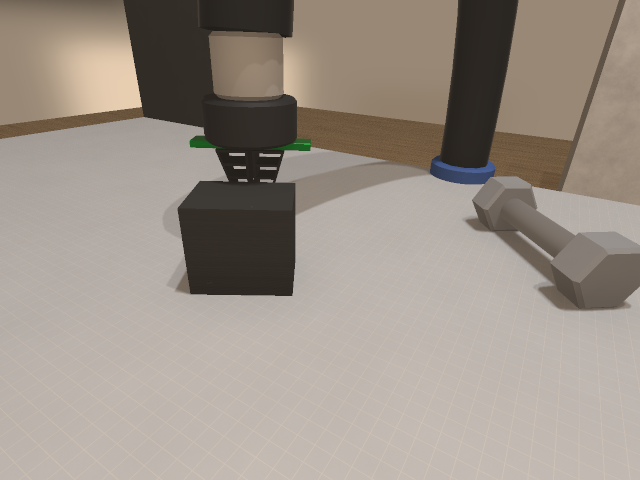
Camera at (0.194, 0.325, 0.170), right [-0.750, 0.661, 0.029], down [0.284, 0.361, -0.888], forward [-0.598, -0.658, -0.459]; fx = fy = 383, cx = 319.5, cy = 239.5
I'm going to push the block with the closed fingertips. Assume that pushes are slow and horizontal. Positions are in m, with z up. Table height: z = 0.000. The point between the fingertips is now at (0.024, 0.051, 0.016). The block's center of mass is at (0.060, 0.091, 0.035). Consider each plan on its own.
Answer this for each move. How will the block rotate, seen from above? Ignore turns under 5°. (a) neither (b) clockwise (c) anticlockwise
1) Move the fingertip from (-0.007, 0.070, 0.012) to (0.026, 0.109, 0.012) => b
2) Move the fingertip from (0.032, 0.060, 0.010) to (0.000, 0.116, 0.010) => b
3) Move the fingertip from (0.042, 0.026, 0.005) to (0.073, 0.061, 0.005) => c
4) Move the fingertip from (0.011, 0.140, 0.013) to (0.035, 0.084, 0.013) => c
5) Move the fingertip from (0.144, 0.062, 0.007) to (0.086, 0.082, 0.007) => a
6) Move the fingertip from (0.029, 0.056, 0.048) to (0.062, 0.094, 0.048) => a
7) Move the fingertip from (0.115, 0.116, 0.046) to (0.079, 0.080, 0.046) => b
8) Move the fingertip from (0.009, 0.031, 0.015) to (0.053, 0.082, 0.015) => a
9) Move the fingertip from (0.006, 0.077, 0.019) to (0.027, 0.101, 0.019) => b
